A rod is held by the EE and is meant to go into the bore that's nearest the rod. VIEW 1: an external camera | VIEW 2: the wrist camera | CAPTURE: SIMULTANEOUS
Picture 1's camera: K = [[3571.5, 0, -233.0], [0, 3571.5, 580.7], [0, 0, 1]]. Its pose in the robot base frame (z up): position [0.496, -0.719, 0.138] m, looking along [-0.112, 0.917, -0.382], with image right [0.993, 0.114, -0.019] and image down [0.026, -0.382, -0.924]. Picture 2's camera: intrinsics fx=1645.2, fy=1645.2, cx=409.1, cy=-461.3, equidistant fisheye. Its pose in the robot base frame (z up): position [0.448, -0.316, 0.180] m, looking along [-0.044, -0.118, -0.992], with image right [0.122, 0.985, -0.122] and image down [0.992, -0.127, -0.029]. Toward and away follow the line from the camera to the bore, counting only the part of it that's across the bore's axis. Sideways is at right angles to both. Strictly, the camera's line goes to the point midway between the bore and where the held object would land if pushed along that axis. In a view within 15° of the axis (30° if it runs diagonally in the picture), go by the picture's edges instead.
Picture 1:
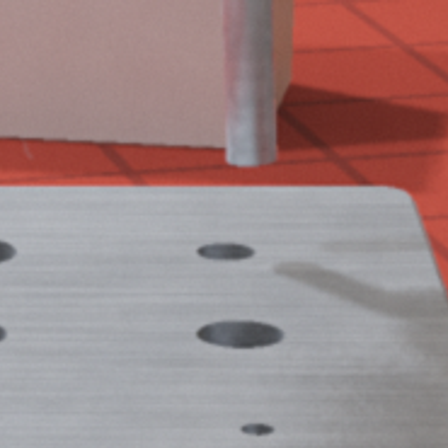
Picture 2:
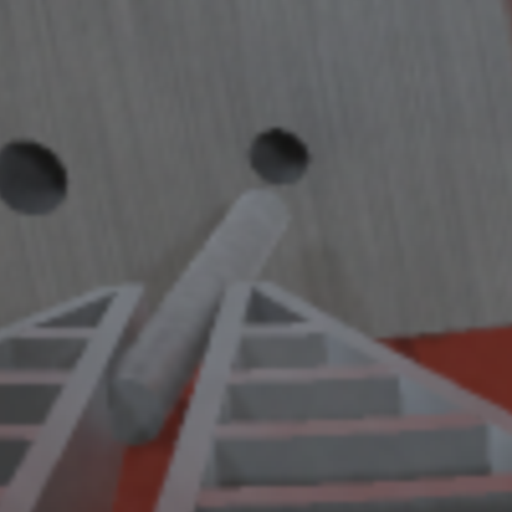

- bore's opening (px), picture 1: (226, 251)
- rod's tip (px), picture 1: (251, 159)
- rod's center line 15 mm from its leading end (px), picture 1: (247, 17)
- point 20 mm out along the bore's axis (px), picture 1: (231, 66)
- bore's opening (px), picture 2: (278, 157)
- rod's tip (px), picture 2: (261, 214)
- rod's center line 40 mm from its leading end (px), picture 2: (150, 377)
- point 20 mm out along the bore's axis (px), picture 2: (234, 230)
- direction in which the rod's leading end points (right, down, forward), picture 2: [0.11, 0.09, 0.99]
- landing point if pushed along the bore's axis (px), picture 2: (282, 178)
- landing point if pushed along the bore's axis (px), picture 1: (248, 252)
